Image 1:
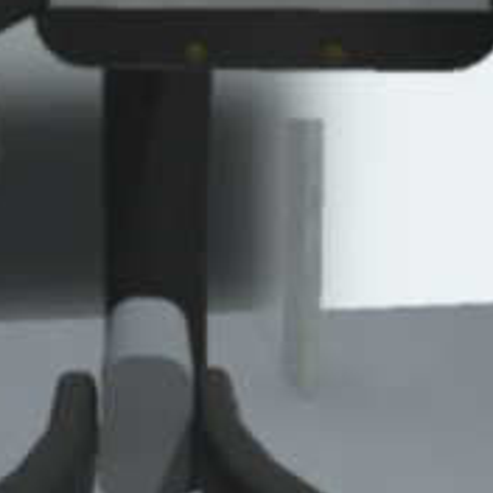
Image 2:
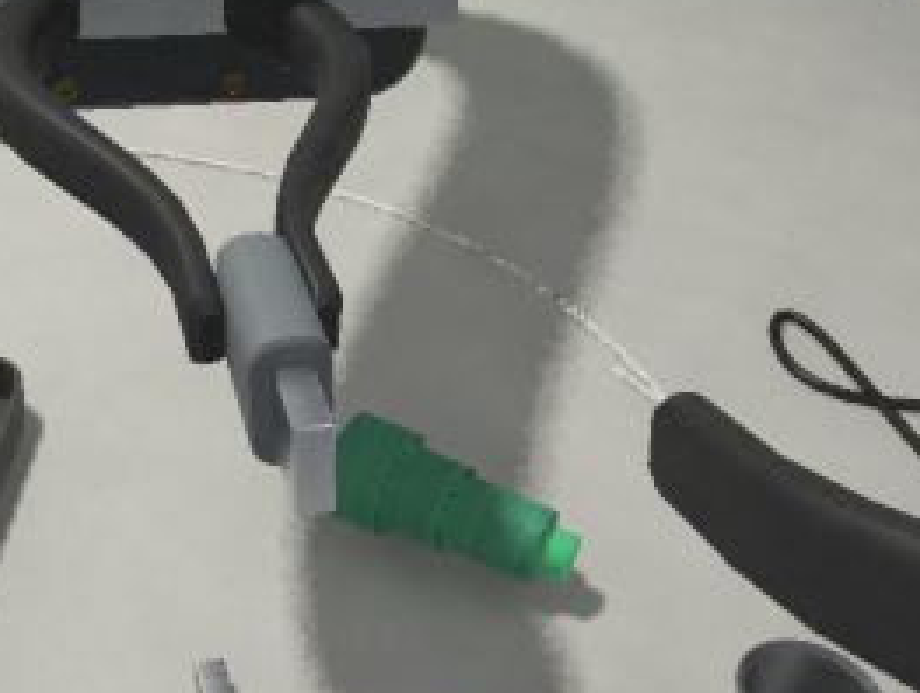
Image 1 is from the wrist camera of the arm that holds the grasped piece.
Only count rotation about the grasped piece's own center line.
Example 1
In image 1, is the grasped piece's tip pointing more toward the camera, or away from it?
Away
